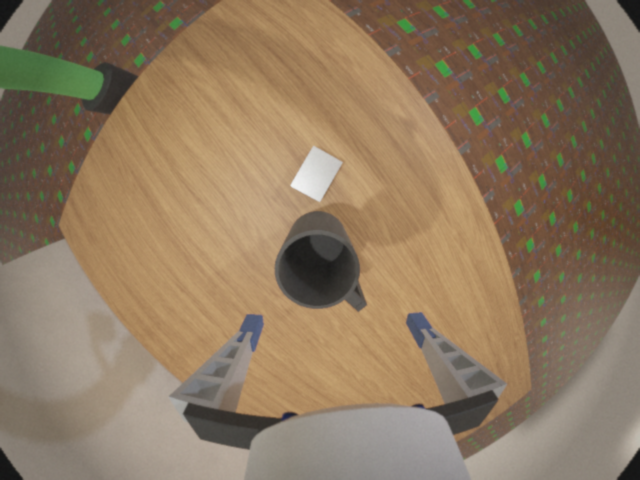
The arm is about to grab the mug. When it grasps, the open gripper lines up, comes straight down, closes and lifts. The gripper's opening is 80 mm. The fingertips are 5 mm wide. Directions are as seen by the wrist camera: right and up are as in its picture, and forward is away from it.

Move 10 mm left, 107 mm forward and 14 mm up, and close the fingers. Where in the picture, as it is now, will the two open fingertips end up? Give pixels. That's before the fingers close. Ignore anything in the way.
[278, 270] and [359, 270]

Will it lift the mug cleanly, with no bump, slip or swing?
Yes

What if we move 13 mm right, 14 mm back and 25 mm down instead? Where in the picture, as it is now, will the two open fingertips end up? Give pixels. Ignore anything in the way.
[285, 373] and [431, 364]

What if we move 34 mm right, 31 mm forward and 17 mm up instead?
[324, 281] and [435, 278]

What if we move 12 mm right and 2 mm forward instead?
[286, 319] and [424, 315]

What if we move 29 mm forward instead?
[273, 306] and [392, 305]
